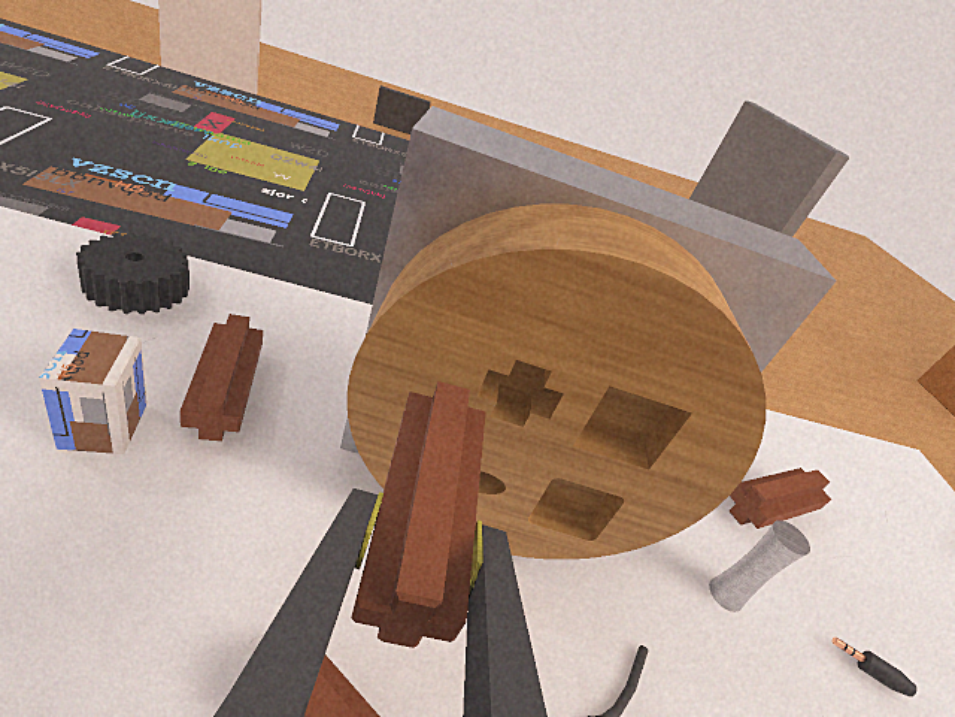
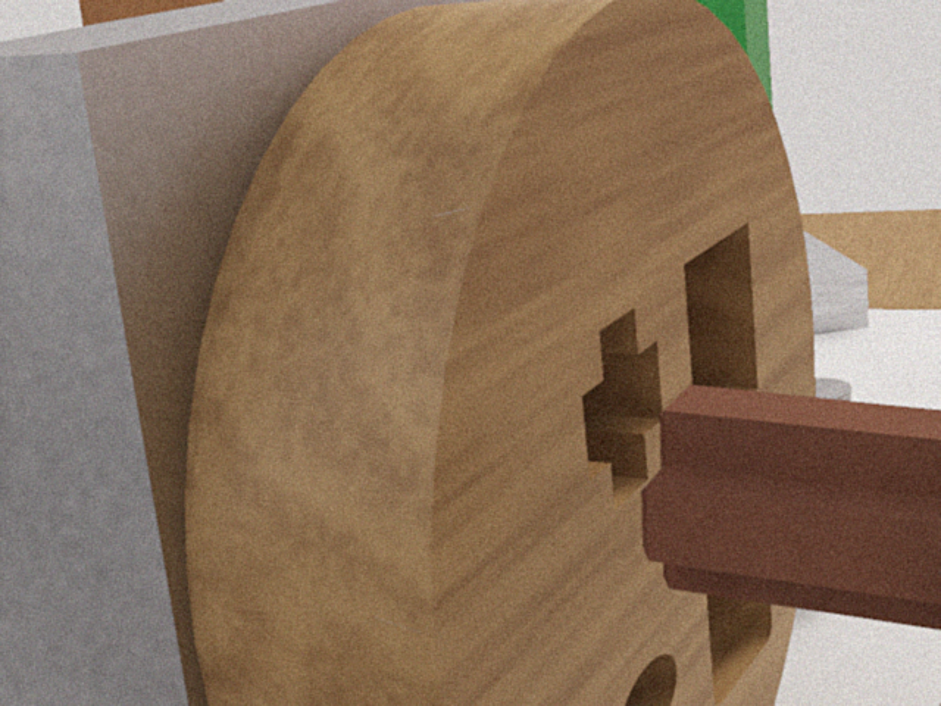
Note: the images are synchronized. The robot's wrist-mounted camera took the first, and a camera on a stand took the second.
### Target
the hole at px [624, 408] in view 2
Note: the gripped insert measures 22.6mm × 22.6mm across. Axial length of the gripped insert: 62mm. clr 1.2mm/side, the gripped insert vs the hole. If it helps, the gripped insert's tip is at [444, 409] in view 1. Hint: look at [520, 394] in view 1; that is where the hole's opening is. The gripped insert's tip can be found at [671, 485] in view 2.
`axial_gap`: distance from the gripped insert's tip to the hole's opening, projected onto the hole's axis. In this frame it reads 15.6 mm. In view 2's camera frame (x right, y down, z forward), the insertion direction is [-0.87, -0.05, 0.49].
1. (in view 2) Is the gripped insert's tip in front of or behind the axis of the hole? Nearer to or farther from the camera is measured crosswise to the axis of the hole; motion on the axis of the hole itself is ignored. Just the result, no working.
in front
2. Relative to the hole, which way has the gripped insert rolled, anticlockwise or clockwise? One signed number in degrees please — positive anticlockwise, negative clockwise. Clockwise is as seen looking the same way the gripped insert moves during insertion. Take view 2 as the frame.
1
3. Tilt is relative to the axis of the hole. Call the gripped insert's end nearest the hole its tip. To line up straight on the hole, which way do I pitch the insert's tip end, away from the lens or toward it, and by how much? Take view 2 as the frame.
Away from the lens, 4°
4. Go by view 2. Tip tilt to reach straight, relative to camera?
4° away from the camera.
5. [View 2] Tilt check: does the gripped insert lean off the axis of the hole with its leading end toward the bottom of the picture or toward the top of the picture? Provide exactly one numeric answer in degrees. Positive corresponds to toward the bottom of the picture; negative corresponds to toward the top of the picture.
-2
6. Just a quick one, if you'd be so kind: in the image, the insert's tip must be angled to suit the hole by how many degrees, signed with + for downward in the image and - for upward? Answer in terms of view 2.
+2°
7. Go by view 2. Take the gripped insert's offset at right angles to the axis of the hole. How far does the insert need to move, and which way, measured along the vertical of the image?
9.3 mm toward the top
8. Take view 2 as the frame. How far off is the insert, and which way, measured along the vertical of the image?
9.3 mm toward the bottom
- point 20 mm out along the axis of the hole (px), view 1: [516, 439]
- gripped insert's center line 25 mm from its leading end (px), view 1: [432, 478]
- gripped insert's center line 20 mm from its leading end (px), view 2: [838, 506]
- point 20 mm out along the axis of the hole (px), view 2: [766, 417]
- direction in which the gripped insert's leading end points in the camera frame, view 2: [-0.90, -0.09, 0.42]
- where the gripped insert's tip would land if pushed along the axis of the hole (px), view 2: [554, 474]
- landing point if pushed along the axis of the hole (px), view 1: [452, 376]
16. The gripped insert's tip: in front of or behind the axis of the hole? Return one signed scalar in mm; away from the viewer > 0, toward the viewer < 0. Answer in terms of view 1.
-2.9
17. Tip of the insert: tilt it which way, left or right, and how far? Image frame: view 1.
2° to the right
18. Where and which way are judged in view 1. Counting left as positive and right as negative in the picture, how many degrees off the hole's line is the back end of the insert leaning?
-2°
